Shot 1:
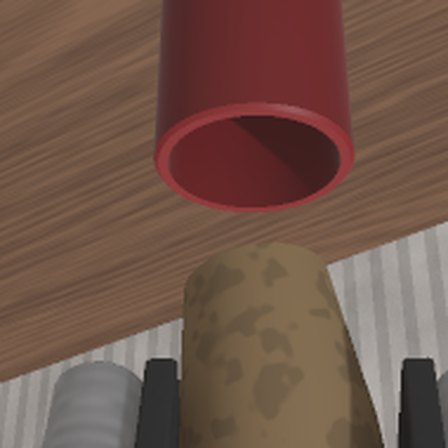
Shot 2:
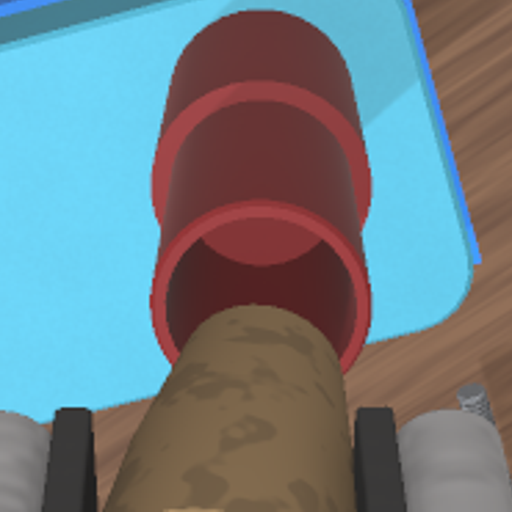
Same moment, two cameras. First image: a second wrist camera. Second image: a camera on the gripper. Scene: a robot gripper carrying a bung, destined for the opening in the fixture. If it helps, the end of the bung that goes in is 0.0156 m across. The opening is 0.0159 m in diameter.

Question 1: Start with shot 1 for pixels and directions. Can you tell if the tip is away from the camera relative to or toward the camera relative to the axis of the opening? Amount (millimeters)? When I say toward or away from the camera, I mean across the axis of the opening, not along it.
0.0 mm
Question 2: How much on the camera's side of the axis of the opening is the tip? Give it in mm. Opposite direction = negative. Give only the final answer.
0.0
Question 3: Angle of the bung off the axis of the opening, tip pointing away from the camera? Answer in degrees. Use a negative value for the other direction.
4
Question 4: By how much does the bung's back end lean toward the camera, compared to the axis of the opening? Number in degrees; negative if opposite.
4
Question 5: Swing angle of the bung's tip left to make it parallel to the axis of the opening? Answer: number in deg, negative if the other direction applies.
-7
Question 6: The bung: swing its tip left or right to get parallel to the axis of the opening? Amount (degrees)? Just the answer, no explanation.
Right, 7 degrees
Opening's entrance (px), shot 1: (254, 163)
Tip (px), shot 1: (256, 283)
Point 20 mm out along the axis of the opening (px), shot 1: (258, 382)
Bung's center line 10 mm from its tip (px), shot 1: (272, 398)
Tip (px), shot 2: (260, 380)
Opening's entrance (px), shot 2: (260, 308)
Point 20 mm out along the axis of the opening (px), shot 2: (260, 442)
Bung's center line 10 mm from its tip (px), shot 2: (243, 464)
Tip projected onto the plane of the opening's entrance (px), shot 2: (261, 307)
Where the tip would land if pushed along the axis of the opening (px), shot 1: (254, 163)
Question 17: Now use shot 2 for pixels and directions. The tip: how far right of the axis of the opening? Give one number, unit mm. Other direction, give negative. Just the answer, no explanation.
0.0
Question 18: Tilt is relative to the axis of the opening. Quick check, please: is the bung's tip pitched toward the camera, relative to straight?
Yes
